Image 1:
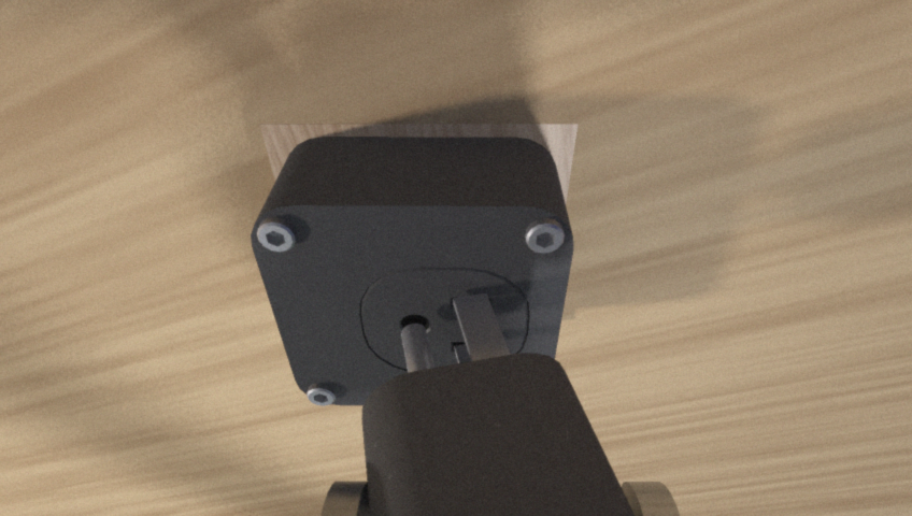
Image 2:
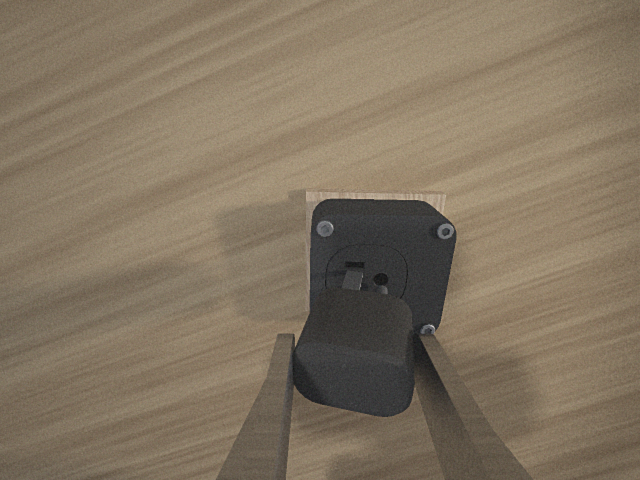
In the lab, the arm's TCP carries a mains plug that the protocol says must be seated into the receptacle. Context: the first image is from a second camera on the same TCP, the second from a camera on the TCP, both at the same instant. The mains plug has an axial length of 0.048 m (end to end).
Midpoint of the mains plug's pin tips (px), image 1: (443, 326)
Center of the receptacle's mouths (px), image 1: (444, 325)
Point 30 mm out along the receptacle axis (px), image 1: (438, 468)
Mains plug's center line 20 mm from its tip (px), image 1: (466, 410)
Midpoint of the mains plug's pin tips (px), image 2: (366, 287)
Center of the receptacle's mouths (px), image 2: (366, 279)
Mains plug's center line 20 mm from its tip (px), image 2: (361, 318)
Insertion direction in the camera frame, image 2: [0.00, -0.37, 0.93]
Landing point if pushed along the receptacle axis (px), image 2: (366, 284)
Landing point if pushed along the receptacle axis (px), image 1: (443, 317)
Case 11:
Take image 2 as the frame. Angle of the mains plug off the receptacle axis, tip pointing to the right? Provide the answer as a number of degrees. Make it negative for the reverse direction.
13
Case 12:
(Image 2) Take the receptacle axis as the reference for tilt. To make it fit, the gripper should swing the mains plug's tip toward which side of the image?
Left
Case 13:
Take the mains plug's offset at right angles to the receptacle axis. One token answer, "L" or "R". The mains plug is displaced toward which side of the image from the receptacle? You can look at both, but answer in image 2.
L
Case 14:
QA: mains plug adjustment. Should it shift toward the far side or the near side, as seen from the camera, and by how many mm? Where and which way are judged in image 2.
Near side, 2.3 mm
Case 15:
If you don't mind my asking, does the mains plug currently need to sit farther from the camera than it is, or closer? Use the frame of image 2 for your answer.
closer
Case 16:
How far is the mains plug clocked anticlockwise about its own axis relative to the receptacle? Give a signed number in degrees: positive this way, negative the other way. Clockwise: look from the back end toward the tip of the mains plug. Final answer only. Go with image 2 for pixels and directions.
0
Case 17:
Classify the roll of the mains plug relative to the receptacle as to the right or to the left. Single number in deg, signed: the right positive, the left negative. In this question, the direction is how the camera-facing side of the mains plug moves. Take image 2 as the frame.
0
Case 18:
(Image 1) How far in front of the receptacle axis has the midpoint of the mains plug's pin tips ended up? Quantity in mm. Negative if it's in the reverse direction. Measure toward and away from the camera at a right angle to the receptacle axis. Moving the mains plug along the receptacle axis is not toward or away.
2.4
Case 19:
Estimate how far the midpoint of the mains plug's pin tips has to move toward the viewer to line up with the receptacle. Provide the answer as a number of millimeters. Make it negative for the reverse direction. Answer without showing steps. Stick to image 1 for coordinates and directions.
-2.4
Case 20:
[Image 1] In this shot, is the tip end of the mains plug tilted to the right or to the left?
It's tilted to the left.
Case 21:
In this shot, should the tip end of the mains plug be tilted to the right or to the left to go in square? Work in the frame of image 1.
It should be tilted to the right.
